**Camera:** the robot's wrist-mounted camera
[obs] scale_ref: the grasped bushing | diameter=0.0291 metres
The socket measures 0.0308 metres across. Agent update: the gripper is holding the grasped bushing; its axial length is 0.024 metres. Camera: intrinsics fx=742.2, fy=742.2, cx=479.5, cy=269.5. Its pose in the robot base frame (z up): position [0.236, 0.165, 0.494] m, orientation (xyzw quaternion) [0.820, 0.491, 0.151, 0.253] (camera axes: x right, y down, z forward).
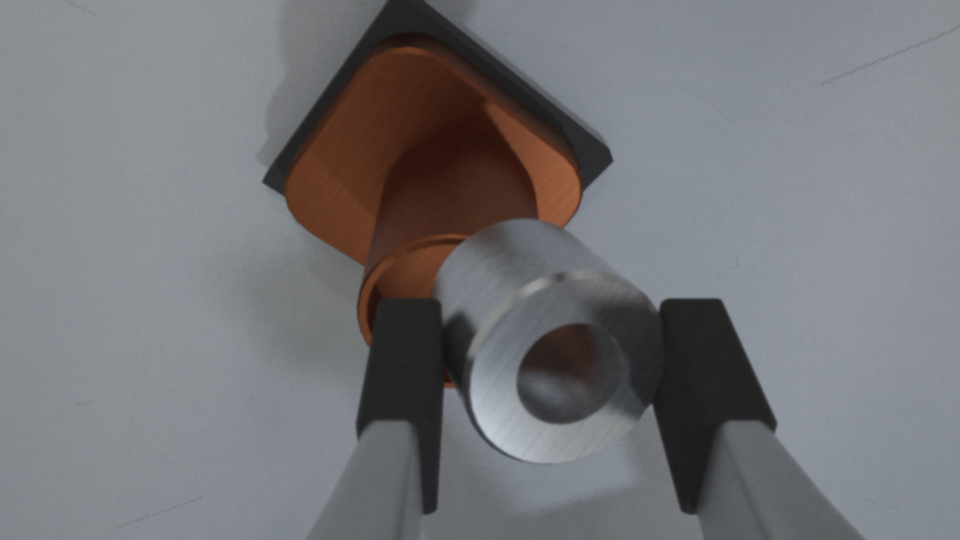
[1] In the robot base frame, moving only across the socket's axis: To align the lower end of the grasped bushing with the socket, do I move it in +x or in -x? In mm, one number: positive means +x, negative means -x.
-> +2.7
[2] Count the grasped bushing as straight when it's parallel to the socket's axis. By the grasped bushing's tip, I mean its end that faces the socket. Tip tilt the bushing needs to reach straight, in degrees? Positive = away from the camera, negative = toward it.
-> -13°
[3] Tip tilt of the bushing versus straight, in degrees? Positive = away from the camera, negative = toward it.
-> +13°
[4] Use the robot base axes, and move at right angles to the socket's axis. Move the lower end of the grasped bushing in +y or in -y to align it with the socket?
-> -y
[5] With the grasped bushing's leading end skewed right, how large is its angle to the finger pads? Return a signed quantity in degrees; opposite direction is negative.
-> -15
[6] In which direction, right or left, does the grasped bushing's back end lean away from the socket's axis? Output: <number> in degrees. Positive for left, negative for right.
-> -15
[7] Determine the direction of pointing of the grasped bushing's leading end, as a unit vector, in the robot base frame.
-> [0.07, -0.33, -0.94]
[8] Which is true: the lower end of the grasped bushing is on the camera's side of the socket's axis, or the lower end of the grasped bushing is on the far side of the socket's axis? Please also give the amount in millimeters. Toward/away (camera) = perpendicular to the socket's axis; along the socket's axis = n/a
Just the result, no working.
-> 8.6 mm to the camera's side
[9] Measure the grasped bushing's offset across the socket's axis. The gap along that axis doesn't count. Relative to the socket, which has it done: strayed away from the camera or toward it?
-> toward
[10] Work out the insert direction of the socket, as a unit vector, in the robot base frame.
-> [0.00, 0.00, -1.00]
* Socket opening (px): (453, 318)
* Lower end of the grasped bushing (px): (516, 305)
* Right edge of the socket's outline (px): (540, 318)
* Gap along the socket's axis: 7.6 mm
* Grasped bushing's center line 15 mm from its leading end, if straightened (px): (520, 368)
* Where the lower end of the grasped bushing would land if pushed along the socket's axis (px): (514, 278)
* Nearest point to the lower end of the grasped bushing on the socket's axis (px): (452, 346)
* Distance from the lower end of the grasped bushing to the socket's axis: 13.6 mm
